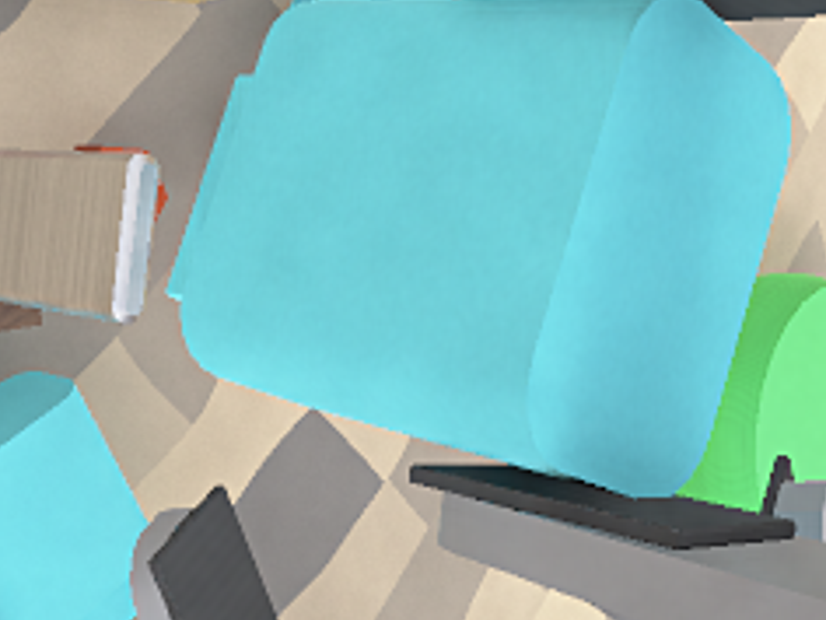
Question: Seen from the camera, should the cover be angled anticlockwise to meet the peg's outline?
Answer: Yes

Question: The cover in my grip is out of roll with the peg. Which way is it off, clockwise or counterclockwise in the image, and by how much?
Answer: Clockwise, by 13°.

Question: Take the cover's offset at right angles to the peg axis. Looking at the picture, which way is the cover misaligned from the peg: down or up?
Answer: Up

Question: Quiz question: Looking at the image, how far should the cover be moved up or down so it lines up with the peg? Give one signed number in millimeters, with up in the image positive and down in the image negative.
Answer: -5 mm

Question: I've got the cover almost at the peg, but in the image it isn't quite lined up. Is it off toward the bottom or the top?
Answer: top

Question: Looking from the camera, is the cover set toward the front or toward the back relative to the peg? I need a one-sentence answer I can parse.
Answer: It is set toward the back.

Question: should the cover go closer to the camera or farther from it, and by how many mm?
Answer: closer to the camera, 3 mm

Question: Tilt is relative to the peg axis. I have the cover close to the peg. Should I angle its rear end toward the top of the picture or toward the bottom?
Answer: Top

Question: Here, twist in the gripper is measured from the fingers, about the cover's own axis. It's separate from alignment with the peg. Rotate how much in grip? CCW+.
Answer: +13°

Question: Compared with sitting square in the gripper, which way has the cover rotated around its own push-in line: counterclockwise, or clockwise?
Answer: It has rotated clockwise, by 13 degrees.

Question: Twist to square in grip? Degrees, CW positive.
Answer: -13°
